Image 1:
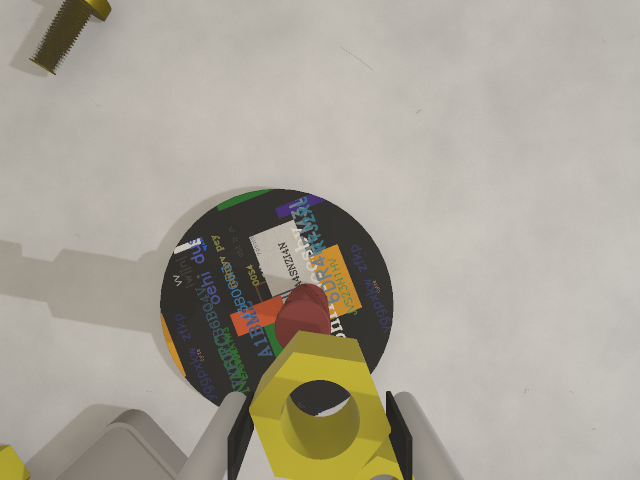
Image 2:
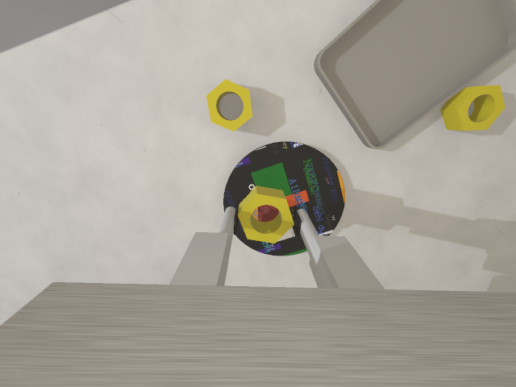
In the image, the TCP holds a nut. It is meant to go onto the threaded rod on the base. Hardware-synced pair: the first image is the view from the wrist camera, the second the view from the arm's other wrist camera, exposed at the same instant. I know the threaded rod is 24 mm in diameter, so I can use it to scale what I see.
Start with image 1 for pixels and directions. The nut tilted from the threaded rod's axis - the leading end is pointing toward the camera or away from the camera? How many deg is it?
toward, 0.1 deg
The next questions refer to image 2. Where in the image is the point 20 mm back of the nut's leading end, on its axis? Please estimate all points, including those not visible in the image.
(266, 219)
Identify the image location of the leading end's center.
(264, 209)
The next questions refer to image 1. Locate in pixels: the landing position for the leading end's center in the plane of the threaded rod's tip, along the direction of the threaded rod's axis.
(320, 374)
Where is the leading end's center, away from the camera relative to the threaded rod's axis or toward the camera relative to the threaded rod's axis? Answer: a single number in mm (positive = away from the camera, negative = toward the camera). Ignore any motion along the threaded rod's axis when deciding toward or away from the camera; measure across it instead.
+17.8
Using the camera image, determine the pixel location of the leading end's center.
(320, 384)
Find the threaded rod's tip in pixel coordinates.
(302, 328)
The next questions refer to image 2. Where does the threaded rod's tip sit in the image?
(271, 224)
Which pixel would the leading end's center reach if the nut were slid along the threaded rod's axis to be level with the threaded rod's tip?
(264, 205)
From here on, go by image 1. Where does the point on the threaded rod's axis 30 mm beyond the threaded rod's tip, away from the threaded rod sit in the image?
(295, 360)
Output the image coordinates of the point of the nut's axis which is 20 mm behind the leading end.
(320, 418)
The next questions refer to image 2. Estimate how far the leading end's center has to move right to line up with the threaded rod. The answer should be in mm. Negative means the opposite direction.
+3.6
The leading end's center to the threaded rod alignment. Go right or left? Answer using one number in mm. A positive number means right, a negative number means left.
+3.6
